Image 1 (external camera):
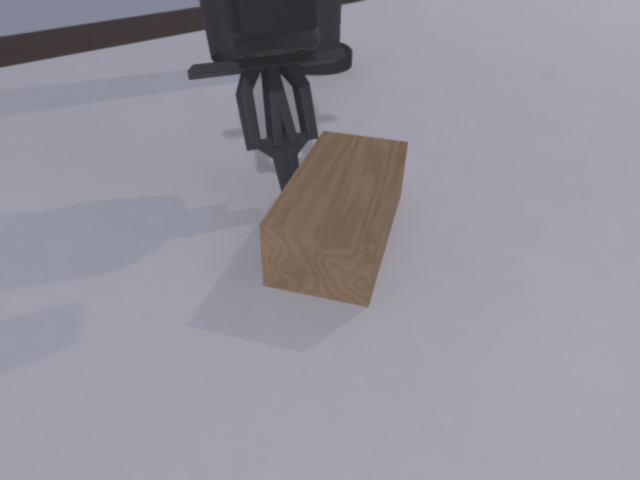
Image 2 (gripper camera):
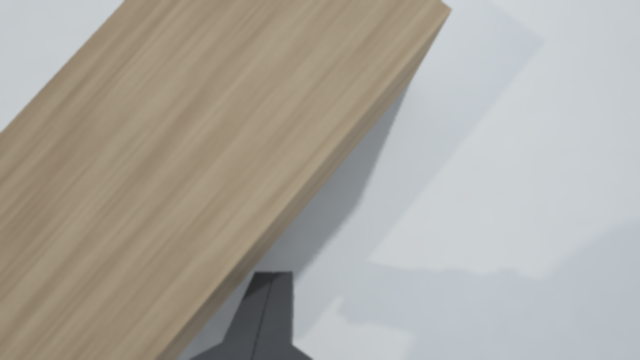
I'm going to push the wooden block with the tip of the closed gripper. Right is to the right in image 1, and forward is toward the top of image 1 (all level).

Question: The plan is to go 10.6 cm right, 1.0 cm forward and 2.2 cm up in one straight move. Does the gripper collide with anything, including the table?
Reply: Yes
